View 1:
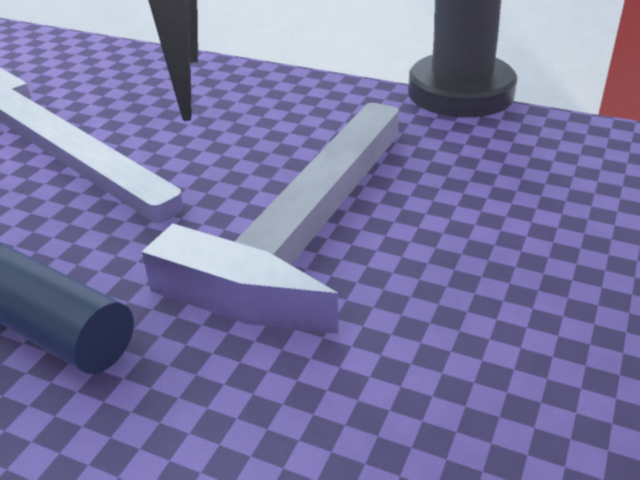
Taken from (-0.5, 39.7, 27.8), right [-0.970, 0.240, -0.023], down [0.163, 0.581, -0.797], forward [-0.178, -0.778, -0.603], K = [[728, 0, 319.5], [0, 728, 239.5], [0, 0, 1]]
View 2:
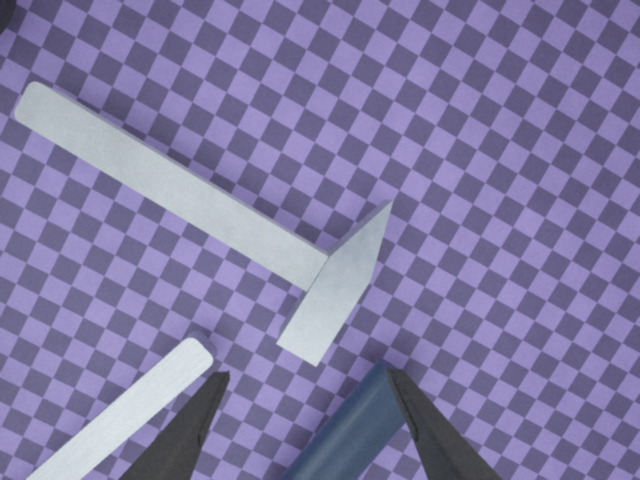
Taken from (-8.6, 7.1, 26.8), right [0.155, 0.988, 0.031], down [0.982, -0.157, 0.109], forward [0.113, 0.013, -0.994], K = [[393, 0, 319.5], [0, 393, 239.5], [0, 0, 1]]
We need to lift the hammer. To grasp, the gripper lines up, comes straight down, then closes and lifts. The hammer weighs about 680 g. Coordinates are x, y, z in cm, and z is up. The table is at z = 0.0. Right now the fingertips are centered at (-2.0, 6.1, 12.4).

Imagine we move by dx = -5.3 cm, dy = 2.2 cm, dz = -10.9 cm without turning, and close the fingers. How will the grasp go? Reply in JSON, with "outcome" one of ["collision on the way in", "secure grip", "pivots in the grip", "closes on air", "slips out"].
{"outcome": "collision on the way in"}

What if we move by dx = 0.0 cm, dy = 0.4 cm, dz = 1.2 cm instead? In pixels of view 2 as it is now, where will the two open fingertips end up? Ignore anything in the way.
(234, 388) and (404, 385)

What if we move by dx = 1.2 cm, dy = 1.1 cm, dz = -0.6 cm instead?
(266, 391) and (415, 389)
